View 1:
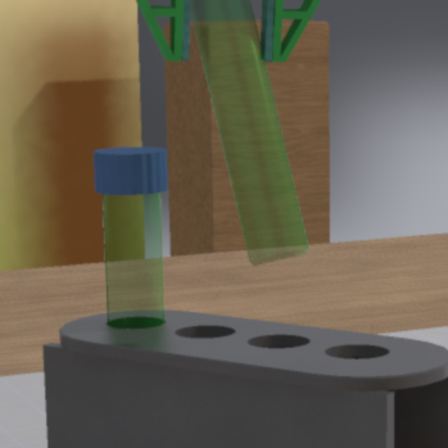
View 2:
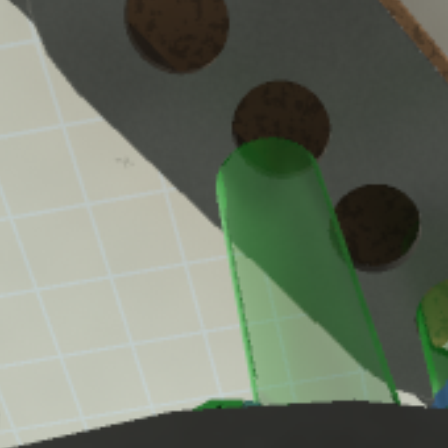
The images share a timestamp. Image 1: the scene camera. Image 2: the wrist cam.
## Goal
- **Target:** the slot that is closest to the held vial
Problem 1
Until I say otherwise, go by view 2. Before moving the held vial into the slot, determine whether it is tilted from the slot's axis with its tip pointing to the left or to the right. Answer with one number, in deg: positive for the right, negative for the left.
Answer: -9
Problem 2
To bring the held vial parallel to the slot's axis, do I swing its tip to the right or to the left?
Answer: right
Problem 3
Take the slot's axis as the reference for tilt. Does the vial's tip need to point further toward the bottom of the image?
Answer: Yes
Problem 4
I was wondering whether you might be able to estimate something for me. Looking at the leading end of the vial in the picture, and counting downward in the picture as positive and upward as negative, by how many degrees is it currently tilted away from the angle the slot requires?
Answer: -14°
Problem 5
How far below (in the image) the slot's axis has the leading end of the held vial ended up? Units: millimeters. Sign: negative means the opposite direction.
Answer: 2.1
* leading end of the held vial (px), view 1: [280, 259]
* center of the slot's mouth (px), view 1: [278, 341]
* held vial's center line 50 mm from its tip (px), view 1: [226, 30]
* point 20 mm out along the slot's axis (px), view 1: [277, 249]
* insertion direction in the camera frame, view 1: [0.02, 0.97, 0.24]
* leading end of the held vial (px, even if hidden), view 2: [268, 182]
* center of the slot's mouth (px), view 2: [281, 130]
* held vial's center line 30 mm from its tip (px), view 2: [308, 334]
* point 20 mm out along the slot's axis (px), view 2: [276, 171]
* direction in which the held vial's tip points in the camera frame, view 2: [-0.20, -0.66, 0.73]
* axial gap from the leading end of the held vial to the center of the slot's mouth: 17.5 mm
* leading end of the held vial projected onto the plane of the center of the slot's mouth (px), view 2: [274, 145]
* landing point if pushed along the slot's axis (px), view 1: [281, 339]
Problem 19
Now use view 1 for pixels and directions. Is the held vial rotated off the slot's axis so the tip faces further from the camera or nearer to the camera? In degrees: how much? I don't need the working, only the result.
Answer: nearer, 11 deg
